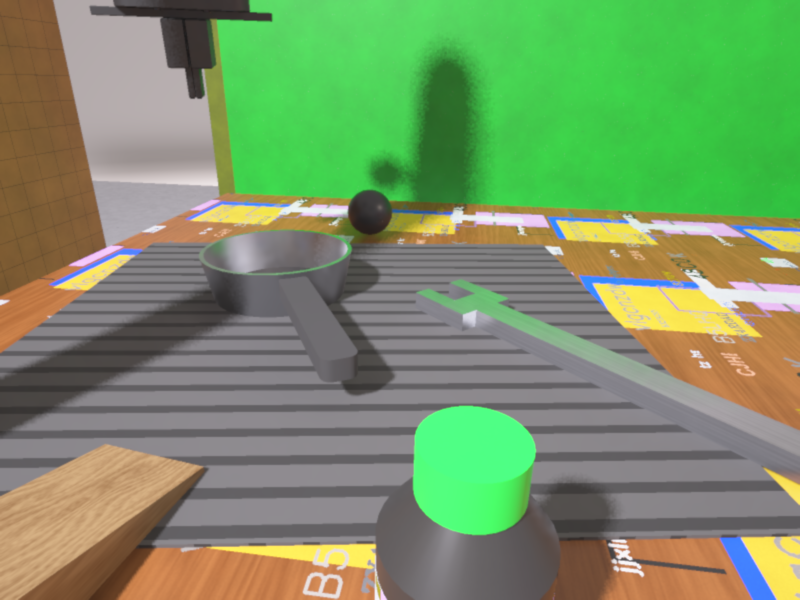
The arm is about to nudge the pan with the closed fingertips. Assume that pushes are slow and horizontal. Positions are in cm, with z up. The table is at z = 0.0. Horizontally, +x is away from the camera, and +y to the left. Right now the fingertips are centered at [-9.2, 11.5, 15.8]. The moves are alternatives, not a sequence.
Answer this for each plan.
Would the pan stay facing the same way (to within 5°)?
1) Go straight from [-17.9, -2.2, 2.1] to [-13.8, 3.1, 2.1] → Yes
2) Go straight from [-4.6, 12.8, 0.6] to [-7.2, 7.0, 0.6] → No
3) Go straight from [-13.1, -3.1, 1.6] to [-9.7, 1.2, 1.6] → No
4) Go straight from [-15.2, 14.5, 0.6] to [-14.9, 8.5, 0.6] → No
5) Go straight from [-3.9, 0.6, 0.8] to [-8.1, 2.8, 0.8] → Yes
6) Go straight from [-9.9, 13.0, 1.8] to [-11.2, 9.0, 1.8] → Yes
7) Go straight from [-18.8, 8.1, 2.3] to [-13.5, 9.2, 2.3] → No
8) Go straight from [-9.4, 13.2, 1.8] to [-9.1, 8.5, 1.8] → No
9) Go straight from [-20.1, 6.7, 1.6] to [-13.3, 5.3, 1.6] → Yes
